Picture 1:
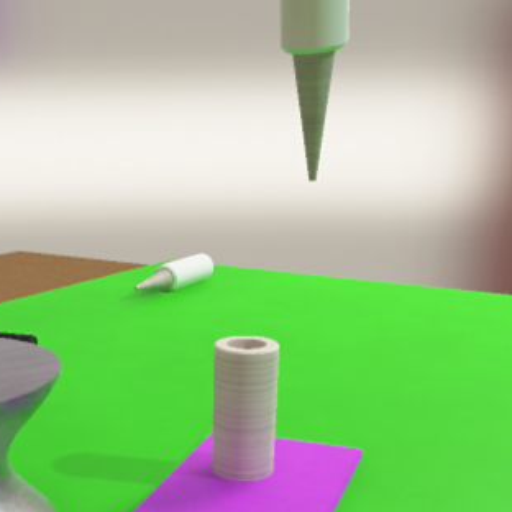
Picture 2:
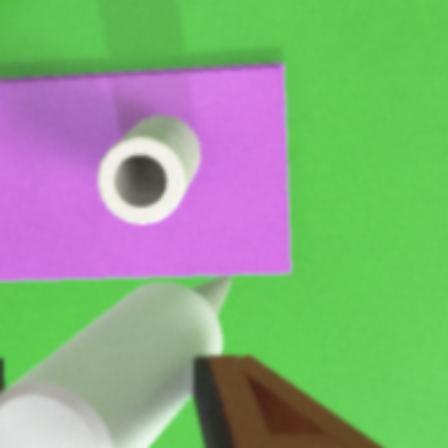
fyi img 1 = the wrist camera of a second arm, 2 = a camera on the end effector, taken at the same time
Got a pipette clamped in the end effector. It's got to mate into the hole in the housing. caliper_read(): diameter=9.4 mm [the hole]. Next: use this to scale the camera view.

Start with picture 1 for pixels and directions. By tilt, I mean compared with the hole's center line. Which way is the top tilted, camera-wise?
Toward the camera.
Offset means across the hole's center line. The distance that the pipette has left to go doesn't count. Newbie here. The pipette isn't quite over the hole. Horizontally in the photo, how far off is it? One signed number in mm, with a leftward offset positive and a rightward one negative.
-13.0 mm
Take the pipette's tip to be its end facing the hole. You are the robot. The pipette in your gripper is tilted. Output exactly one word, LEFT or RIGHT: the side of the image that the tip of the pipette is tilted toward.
RIGHT
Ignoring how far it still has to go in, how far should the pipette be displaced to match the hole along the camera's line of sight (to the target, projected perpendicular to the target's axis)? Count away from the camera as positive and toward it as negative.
-13.5 mm
